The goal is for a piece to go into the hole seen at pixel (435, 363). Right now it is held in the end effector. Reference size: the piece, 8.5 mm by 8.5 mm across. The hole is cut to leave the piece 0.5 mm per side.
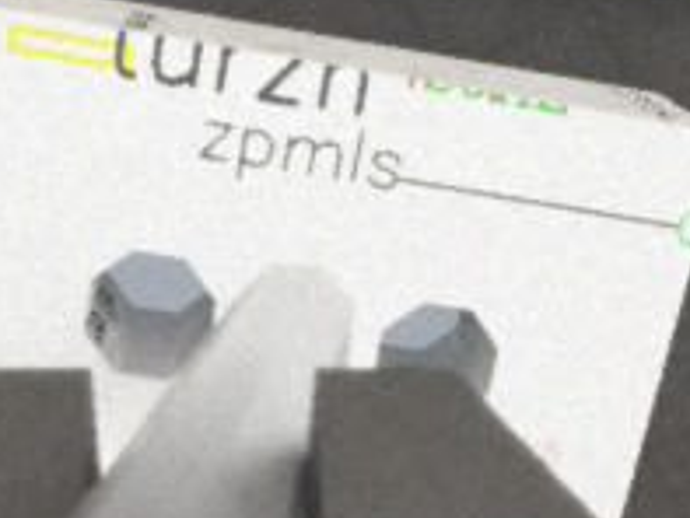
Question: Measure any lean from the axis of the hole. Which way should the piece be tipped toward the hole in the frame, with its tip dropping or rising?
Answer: rising

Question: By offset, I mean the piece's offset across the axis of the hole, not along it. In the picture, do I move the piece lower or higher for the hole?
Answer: Move it lower in the picture.

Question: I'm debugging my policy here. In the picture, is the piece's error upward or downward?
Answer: Upward

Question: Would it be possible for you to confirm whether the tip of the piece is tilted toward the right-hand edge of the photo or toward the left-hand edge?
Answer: It is tilted toward the right-hand edge.

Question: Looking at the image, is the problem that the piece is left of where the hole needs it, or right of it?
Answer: It's left of it.

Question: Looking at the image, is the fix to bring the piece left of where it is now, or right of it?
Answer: The fix is to bring it right.
